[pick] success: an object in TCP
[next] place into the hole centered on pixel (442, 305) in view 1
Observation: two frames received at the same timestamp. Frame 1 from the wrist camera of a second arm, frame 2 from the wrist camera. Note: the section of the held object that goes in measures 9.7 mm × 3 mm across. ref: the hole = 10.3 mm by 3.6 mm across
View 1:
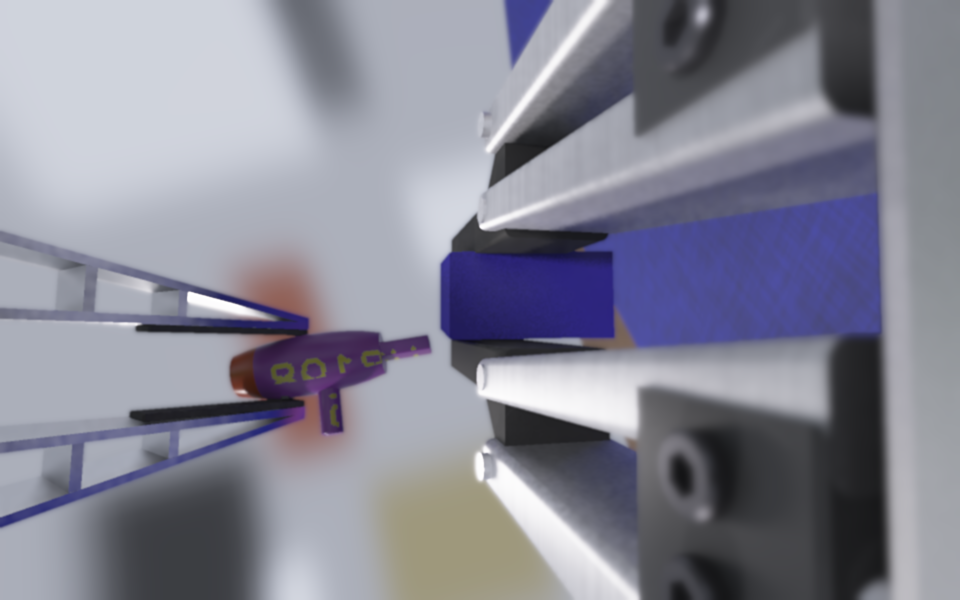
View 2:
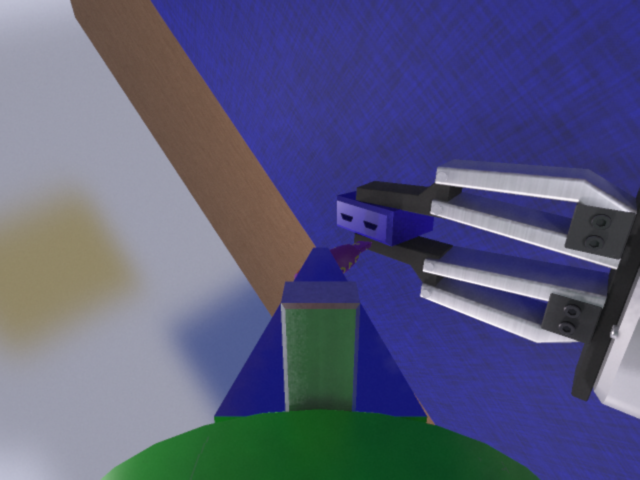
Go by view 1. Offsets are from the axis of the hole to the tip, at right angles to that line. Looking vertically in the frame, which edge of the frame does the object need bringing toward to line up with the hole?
The top edge

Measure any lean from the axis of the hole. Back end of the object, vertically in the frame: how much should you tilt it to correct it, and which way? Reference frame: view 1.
9°, up

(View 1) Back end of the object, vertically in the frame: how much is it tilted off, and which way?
9°, down

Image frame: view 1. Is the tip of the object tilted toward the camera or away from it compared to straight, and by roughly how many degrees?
Away from the camera, 3°

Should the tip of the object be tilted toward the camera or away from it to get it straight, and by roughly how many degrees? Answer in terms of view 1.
Toward the camera, 3°

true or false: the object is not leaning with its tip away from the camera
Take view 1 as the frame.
false
